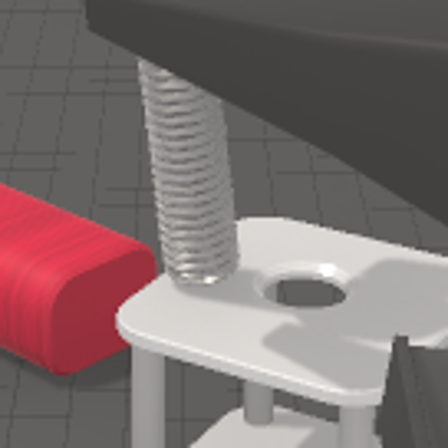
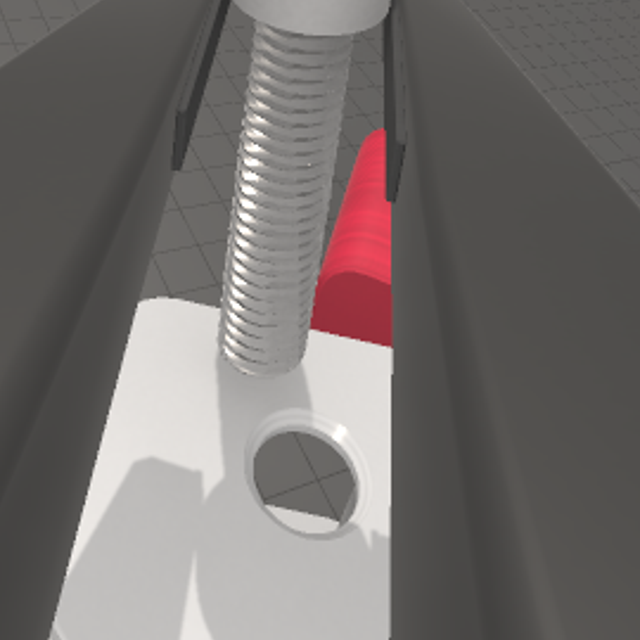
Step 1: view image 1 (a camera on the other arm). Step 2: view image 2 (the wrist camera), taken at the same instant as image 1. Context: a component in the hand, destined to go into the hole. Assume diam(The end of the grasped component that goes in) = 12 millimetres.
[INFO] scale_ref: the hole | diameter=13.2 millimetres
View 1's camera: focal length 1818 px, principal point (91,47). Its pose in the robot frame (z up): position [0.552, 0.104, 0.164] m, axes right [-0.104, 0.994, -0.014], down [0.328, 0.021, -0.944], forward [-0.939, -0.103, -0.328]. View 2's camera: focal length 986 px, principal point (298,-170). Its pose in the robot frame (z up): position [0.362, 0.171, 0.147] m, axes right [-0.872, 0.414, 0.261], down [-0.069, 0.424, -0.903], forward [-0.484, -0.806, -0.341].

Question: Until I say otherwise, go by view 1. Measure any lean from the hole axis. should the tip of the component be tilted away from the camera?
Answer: no
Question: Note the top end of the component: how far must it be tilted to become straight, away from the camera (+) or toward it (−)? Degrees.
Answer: 6°
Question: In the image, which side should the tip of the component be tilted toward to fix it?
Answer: Left
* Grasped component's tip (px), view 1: (202,265)
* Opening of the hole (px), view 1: (304,283)
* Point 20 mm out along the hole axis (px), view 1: (307,163)
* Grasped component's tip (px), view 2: (261,342)
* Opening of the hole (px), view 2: (308,470)
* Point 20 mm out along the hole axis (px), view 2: (356,348)
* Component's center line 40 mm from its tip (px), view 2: (297,78)
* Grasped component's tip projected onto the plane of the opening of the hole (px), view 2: (256,357)
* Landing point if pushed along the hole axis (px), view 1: (202,281)
